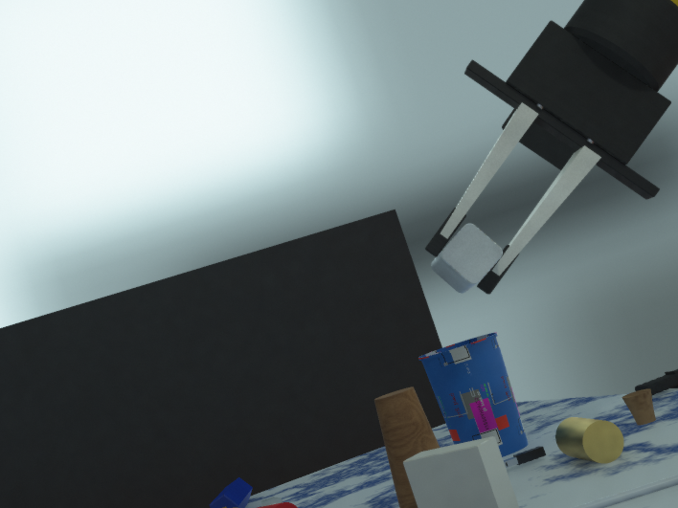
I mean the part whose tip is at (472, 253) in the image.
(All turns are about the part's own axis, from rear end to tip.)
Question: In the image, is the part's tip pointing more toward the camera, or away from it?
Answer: Toward
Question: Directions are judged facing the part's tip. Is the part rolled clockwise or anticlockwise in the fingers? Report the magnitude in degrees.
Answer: 6° clockwise
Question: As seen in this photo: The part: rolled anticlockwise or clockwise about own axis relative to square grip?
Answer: Clockwise
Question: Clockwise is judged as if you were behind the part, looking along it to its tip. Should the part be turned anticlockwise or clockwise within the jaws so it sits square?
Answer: Clockwise
